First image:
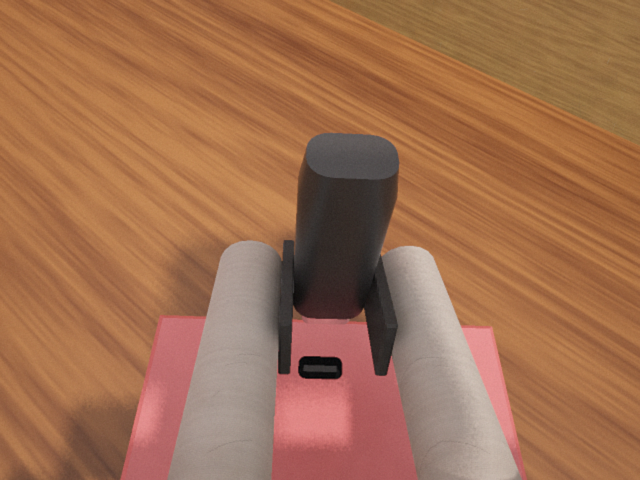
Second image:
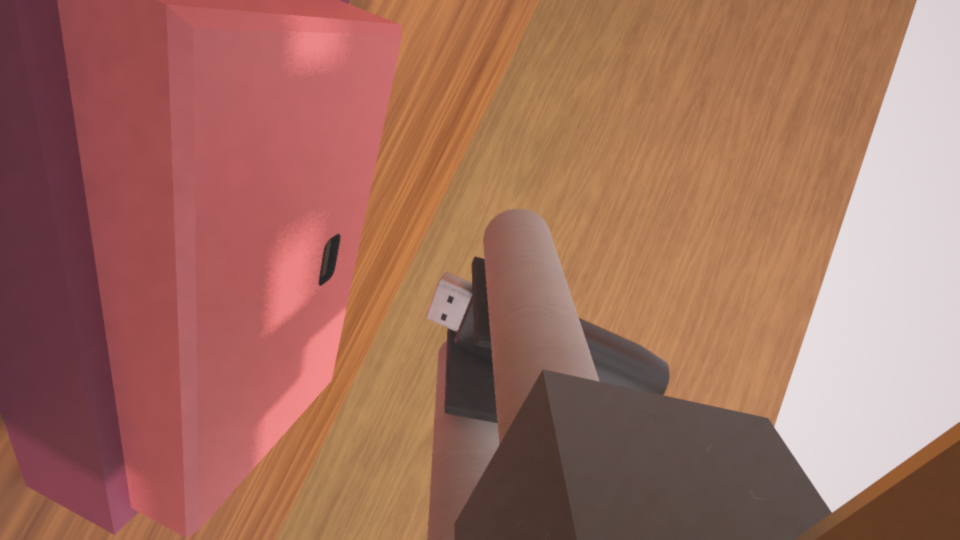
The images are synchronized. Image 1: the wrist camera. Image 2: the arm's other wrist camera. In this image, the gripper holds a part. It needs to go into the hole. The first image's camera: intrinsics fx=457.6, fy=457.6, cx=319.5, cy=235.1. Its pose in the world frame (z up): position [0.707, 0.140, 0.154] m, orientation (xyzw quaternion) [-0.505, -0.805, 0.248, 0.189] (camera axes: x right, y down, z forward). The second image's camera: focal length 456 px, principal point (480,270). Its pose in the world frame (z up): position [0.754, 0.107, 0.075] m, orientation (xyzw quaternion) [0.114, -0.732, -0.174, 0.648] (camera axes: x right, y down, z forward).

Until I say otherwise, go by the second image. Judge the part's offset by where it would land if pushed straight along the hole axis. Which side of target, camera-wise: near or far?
Far.
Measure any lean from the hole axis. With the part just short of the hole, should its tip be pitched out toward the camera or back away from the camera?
Back away from the camera
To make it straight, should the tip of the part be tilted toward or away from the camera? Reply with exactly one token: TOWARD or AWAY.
AWAY
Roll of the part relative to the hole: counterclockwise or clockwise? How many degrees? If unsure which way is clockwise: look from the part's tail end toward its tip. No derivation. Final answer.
1 degree counterclockwise
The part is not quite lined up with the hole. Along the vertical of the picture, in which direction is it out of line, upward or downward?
Upward
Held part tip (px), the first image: (325,313)
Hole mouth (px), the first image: (320,367)
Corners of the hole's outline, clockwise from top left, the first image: (298,355), (342,356), (342,379), (297,378)
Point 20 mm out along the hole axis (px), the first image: (325,336)
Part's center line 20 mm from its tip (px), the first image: (333,265)
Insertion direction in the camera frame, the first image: [-0.05, 0.59, 0.81]
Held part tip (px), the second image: (435,294)
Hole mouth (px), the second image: (329,260)
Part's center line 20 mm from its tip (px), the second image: (522,333)
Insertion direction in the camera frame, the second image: [-0.91, -0.40, 0.10]
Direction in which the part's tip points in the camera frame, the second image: [-0.91, -0.41, 0.06]
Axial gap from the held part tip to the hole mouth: 23 mm
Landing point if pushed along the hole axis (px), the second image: (340,251)
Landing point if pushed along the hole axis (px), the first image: (320,351)
